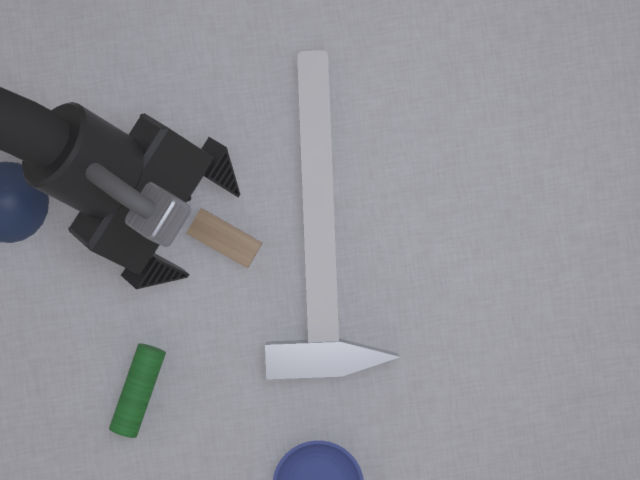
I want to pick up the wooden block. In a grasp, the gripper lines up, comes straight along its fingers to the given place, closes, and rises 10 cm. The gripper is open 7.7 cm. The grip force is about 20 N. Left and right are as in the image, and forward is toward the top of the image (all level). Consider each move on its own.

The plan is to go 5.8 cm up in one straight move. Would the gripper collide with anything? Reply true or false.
false

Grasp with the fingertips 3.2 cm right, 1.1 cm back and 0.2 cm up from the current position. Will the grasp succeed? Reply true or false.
false

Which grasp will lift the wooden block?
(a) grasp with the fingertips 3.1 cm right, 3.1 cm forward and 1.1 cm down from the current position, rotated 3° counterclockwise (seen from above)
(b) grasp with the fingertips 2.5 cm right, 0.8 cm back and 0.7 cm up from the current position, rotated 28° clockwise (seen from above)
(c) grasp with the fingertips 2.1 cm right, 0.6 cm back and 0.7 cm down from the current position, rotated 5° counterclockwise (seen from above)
(c)

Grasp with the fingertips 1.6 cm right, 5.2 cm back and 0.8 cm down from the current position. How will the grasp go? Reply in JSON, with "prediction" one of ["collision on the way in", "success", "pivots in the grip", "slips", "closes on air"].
{"prediction": "collision on the way in"}

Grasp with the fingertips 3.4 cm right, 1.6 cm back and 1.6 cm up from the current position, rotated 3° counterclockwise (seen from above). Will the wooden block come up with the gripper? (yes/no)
no

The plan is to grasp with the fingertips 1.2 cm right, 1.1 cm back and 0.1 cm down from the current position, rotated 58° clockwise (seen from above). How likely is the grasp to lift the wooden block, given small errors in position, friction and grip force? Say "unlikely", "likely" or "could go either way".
could go either way
